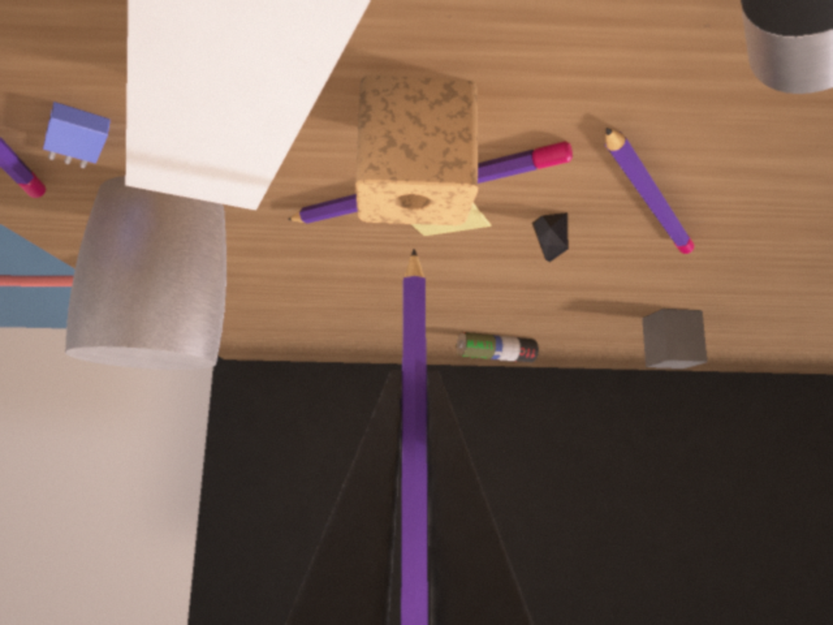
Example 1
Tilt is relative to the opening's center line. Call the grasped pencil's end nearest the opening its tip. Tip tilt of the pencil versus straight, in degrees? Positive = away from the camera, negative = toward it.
+1.7°

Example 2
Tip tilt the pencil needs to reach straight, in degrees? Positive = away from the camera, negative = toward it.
-1.7°

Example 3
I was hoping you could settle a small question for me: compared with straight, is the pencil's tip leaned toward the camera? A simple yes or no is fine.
No

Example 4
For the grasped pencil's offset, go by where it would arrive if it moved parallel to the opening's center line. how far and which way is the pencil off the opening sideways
0.8 mm right

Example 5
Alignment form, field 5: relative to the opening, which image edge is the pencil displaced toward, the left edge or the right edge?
Right edge

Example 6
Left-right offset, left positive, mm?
-0.8 mm
